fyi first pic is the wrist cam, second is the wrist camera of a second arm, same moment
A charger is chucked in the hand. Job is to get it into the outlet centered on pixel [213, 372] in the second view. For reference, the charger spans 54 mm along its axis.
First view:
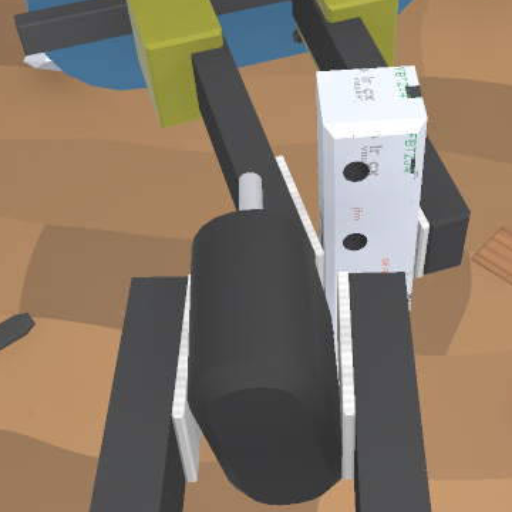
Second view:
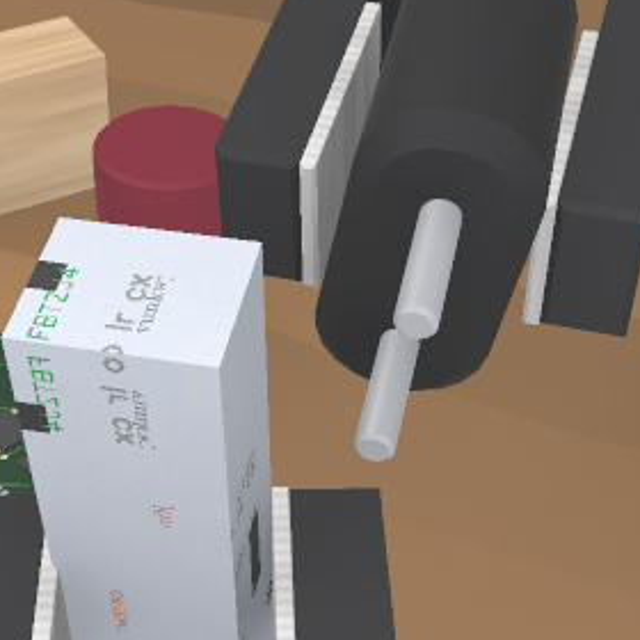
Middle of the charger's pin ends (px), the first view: (262,215)
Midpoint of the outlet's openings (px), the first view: (355,208)
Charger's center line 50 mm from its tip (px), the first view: (271,428)
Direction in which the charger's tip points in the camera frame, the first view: [-0.07, -0.75, 0.66]
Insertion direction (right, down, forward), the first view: [-0.07, -0.75, 0.66]
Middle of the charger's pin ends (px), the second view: (393,391)
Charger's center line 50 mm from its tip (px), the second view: (463,100)
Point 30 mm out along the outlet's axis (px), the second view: (276,190)
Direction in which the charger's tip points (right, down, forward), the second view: [-0.23, 0.75, -0.63]
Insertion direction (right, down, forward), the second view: [-0.22, 0.74, -0.63]
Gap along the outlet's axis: 1 mm
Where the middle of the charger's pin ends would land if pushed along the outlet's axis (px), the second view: (392,395)
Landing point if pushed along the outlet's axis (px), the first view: (262,213)
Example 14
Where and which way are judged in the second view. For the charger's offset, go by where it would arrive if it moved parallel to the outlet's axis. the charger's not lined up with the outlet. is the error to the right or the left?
to the right
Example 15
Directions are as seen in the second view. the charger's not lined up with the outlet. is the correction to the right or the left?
to the left
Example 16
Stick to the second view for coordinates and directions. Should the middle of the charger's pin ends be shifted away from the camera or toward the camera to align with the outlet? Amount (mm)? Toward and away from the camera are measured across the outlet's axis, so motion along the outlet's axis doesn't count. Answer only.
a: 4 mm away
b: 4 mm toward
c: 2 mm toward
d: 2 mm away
a
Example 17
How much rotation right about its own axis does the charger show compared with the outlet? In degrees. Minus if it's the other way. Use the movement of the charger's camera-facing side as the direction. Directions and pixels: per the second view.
+11
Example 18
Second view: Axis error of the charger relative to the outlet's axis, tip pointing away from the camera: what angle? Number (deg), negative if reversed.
0
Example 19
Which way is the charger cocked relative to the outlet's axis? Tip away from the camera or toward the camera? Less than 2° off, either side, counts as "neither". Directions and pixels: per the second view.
neither
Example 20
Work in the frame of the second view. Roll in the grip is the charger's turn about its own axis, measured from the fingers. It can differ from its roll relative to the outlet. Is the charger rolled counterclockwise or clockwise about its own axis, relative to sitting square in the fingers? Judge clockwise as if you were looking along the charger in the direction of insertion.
Counterclockwise
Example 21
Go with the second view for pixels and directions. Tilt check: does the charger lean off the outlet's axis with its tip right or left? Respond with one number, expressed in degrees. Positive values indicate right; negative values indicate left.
0
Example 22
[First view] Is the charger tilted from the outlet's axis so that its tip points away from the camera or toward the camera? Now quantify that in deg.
0°
